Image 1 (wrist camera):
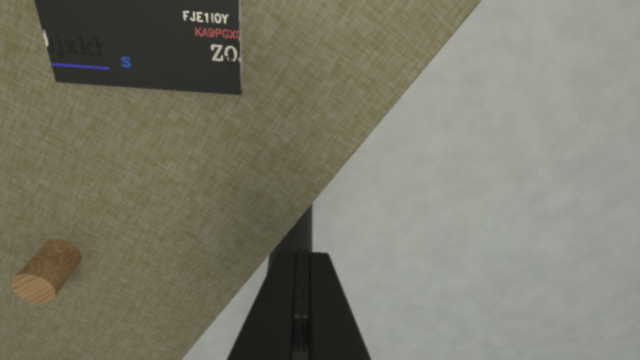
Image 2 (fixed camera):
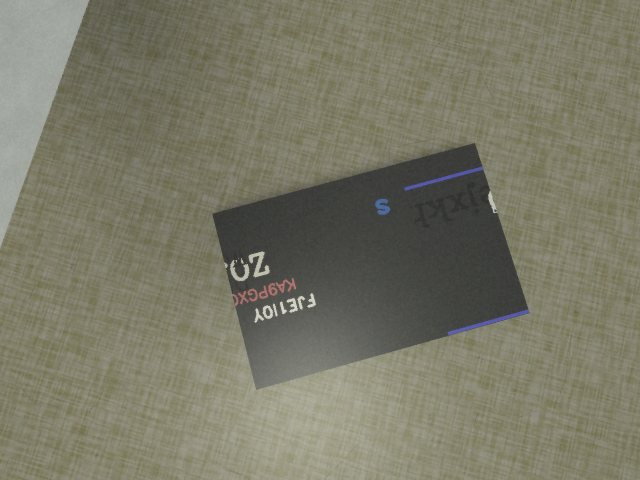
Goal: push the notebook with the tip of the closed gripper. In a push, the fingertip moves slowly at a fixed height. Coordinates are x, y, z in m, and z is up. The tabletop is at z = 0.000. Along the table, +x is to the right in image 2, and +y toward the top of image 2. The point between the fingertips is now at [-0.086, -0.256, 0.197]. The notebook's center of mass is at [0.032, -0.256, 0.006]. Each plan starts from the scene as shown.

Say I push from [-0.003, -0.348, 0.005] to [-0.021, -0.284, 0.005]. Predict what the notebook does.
It slides, and turns clockwise by about 20° (seen from above).

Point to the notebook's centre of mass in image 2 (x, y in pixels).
[367, 263]

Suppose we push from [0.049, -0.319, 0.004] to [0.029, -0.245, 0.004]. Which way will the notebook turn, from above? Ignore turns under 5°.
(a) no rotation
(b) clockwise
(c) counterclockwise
a

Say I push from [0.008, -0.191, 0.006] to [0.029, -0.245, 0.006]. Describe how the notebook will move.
It slides along with almost no turn.

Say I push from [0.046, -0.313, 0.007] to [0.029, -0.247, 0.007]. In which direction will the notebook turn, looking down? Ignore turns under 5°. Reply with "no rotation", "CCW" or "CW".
no rotation

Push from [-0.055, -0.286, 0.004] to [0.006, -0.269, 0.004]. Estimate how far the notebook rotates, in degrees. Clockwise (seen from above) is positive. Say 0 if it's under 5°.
0

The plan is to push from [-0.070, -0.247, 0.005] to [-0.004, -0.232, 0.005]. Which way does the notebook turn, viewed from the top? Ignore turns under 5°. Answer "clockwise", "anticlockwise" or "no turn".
clockwise

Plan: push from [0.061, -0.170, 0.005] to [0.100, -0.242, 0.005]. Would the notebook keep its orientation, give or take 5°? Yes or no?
No

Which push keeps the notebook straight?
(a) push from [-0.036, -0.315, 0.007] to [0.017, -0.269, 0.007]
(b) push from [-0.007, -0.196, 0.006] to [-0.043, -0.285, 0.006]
(a)

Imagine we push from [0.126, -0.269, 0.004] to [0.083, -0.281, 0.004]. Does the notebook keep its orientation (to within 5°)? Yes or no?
No

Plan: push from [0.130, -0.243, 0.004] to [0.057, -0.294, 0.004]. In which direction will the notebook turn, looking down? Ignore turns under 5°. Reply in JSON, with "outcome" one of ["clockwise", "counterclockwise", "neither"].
{"outcome": "clockwise"}
